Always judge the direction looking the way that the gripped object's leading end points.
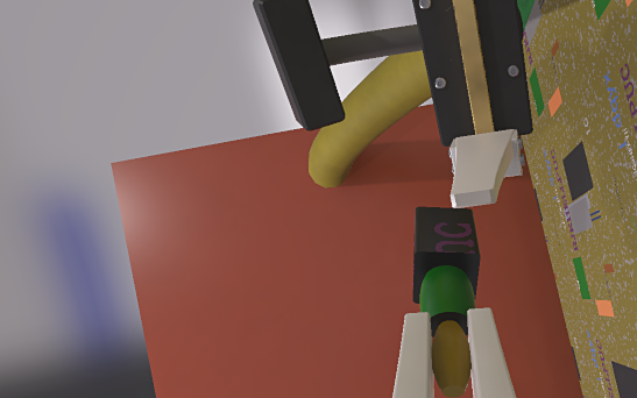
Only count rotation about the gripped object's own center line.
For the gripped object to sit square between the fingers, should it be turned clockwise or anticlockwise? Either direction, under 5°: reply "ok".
anticlockwise
